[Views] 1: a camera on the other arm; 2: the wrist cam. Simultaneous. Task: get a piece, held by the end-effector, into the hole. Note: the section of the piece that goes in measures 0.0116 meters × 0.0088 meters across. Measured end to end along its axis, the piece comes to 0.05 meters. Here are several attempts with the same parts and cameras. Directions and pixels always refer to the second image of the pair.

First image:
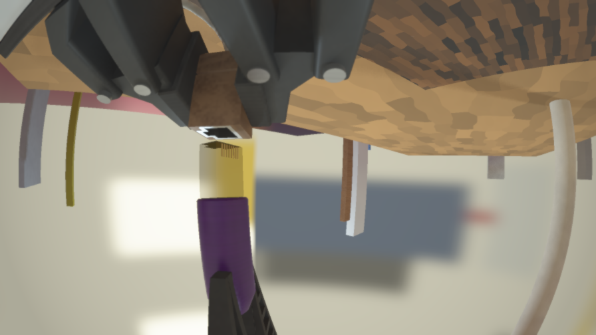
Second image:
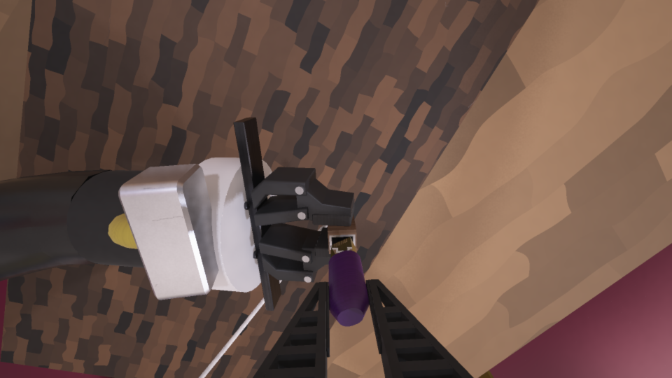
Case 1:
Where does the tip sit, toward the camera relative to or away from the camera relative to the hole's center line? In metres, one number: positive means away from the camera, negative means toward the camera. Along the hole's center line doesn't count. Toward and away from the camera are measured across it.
0.0000
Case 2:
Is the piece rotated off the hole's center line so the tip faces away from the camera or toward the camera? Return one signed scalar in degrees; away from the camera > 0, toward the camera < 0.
+3
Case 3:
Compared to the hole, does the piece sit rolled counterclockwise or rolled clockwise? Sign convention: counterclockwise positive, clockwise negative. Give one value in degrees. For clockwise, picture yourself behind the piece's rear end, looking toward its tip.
+23
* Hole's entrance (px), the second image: (342, 242)

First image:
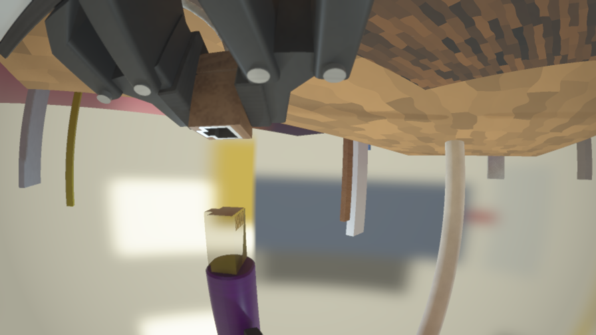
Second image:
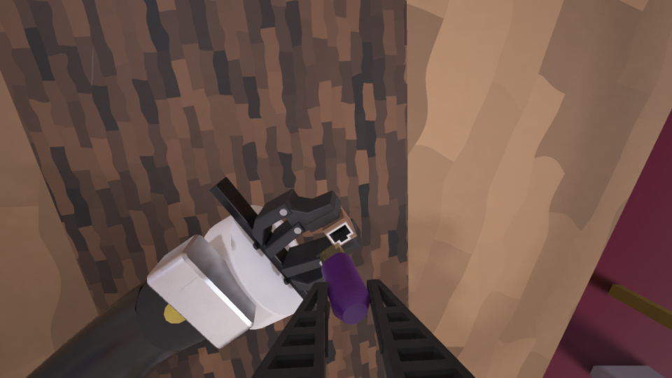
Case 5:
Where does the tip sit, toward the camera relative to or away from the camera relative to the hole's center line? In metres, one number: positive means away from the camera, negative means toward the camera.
-0.0016
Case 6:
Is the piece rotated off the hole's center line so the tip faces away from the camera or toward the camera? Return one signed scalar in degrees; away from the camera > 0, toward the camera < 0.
+2
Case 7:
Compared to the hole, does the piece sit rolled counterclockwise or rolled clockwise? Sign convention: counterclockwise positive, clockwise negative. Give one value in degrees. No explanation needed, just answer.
+1
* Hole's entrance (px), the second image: (340, 233)

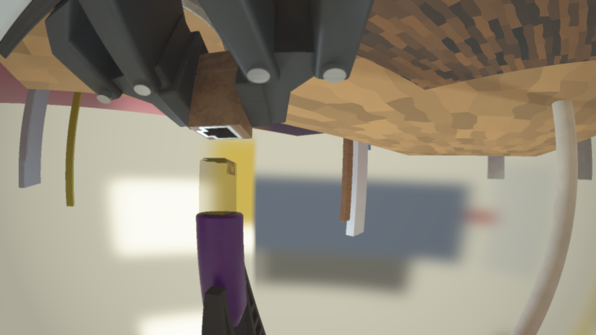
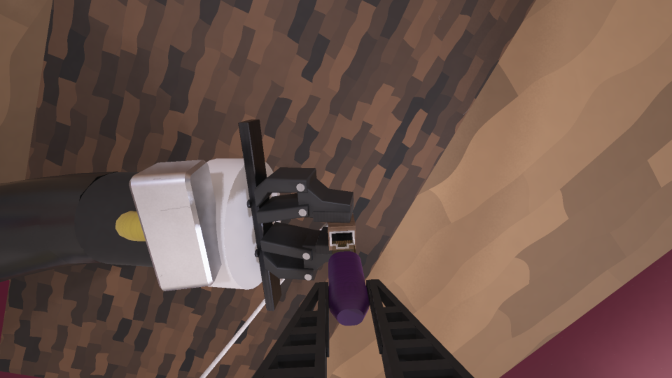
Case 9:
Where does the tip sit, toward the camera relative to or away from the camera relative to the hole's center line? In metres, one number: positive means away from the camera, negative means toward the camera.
0.0000
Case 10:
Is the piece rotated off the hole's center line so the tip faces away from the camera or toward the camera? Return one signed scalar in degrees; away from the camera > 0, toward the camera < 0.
0
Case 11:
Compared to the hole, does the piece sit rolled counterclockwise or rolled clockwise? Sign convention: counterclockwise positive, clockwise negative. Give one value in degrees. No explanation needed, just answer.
0
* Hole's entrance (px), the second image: (342, 238)
